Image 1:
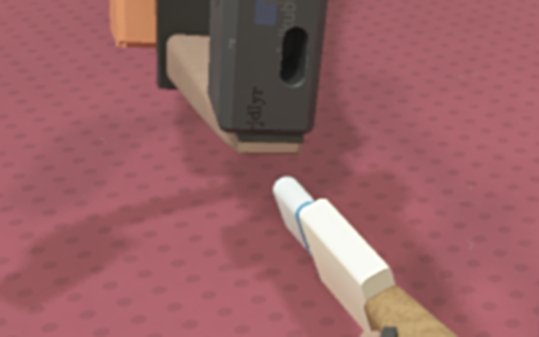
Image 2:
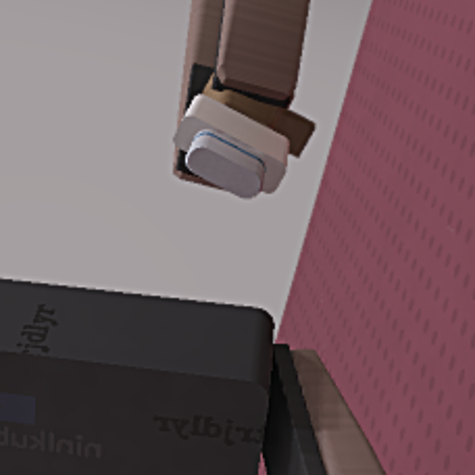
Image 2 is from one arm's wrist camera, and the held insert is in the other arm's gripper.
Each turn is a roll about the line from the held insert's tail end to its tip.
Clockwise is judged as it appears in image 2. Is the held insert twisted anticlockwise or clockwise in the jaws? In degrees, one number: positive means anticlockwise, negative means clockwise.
-4
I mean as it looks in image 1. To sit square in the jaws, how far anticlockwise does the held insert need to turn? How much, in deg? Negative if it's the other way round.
-4
